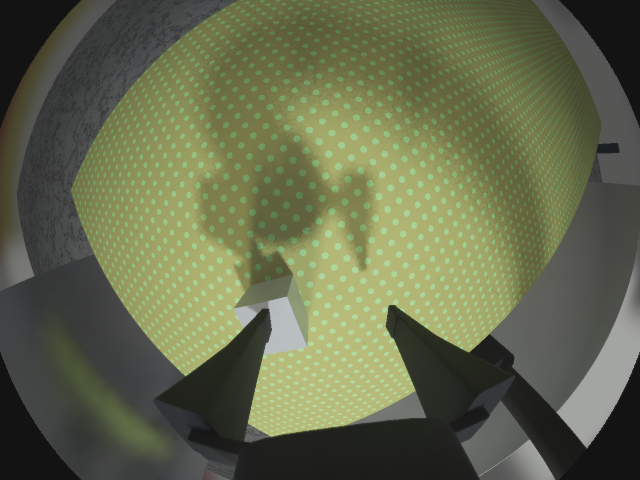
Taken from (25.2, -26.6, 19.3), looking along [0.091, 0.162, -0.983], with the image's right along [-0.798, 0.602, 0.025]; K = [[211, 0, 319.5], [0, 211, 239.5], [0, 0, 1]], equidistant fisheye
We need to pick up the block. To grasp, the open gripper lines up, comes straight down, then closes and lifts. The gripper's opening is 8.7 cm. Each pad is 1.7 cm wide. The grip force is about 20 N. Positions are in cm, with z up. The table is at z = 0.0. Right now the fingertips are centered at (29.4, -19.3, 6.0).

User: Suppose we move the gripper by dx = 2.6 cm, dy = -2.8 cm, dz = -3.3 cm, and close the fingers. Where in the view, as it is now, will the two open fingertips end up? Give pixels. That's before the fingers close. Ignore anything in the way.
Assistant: (236, 292) and (334, 293)

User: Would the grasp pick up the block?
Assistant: Yes

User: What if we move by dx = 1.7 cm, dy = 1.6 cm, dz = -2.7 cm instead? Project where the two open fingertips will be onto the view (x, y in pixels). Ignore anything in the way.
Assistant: (274, 325) and (370, 322)

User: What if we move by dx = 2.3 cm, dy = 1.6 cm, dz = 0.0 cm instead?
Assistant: (263, 346) and (372, 344)

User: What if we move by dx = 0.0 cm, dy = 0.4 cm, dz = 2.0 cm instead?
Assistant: (269, 339) and (398, 334)
